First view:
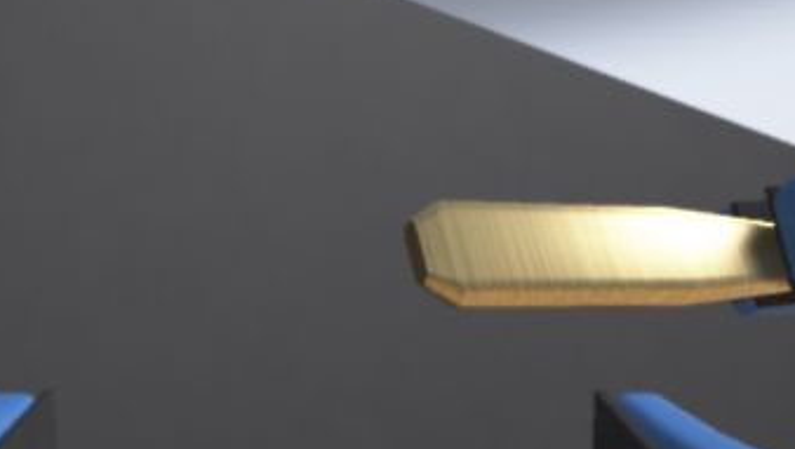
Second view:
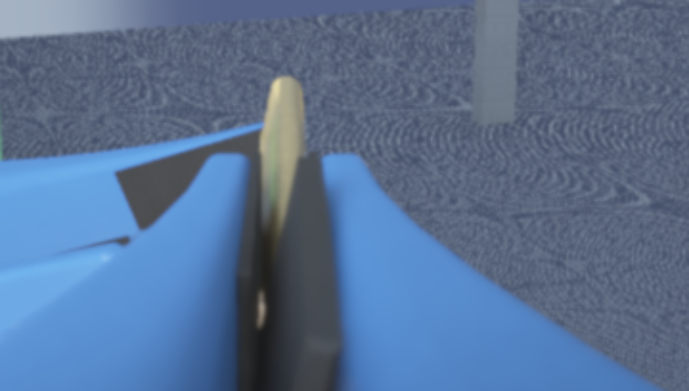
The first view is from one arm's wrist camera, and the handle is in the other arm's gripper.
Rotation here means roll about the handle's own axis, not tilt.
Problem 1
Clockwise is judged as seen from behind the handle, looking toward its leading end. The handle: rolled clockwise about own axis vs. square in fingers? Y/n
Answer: yes
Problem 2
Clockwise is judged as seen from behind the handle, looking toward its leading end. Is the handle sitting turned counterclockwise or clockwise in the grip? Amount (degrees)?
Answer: 12° clockwise
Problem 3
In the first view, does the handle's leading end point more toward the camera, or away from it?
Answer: toward
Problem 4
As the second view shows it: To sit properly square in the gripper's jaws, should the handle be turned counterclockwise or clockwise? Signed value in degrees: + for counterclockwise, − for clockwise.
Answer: 12
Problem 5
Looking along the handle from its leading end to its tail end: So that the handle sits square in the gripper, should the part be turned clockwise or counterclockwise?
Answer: clockwise
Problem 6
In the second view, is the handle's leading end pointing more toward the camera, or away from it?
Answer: away
